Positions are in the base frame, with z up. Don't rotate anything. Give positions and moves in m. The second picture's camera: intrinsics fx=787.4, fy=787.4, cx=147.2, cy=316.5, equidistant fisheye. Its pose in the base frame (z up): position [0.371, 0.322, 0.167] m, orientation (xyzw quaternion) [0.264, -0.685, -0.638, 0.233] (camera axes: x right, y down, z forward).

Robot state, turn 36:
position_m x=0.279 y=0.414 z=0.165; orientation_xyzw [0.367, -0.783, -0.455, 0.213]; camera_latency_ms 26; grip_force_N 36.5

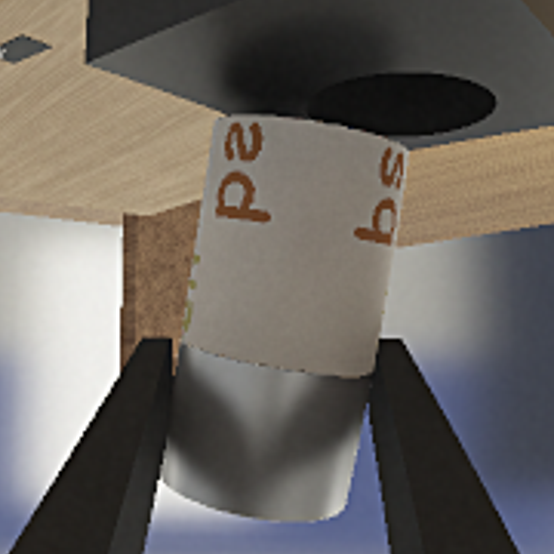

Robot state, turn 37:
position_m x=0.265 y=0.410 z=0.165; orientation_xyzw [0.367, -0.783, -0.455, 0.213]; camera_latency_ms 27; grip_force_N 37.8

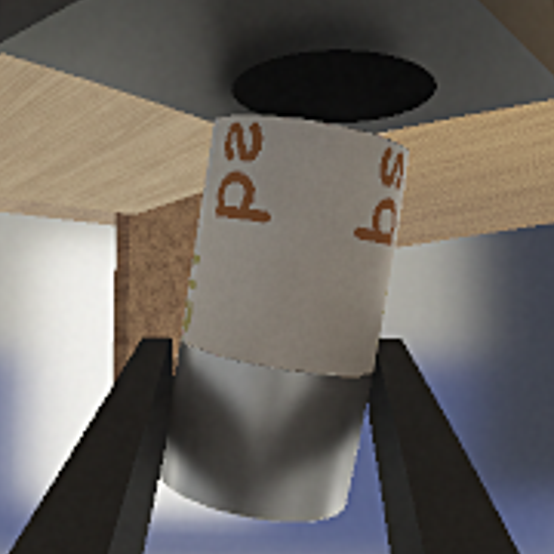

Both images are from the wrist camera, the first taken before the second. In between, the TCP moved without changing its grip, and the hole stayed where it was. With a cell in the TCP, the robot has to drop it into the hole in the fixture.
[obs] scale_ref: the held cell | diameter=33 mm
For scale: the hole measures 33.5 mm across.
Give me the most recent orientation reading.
[0.367, -0.783, -0.455, 0.213]

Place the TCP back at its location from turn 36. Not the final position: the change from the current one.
x=0.014 y=0.004 z=0.000
